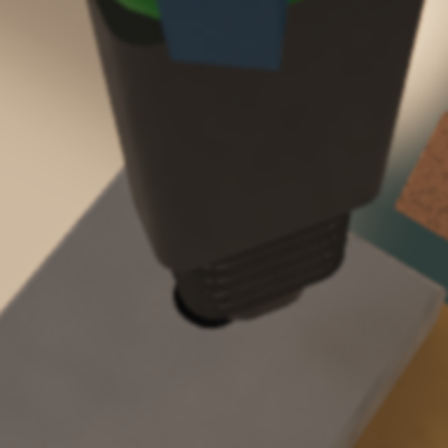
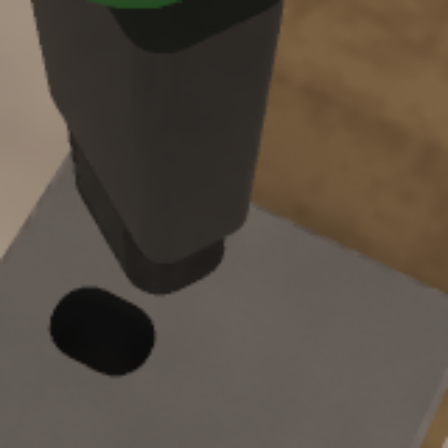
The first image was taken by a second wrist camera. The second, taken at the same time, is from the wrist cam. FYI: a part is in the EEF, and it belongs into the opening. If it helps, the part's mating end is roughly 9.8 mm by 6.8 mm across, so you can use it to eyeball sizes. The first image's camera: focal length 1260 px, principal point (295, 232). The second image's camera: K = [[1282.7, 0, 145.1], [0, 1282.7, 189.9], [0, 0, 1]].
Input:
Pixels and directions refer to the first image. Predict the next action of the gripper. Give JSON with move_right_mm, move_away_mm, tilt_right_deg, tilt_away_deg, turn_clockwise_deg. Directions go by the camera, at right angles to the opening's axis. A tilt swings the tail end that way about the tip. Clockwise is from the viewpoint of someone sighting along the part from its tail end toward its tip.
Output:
{"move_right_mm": -3.9, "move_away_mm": 5.8, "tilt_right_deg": 0, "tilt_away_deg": 0, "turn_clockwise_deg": -33}
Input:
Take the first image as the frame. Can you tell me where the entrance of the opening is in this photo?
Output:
(219, 283)
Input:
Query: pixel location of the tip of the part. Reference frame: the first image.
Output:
(257, 287)
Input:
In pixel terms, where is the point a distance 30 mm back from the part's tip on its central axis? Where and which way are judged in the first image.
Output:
(258, 132)
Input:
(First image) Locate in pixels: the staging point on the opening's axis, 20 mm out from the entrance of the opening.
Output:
(214, 197)
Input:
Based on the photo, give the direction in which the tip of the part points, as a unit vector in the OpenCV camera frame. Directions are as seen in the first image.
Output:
[-0.03, 0.44, 0.90]
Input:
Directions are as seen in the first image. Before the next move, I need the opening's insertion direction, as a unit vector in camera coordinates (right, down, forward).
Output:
[-0.03, 0.44, 0.90]
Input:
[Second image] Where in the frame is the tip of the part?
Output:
(150, 244)
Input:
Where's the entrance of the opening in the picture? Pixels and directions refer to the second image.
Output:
(102, 330)
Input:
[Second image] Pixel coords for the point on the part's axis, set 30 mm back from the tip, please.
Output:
(144, 90)
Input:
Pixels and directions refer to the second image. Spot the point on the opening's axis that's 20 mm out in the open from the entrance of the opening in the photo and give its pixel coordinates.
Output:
(90, 257)
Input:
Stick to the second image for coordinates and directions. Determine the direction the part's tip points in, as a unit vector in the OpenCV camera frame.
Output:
[0.02, 0.43, 0.90]
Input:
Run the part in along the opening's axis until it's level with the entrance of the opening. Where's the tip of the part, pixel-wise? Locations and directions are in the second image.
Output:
(152, 288)
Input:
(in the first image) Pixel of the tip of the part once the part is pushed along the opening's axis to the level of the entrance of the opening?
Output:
(257, 331)
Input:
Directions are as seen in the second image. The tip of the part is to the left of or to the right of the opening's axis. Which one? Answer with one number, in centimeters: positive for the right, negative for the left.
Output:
0.57
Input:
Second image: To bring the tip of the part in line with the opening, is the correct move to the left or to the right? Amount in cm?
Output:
left, 0.57 cm
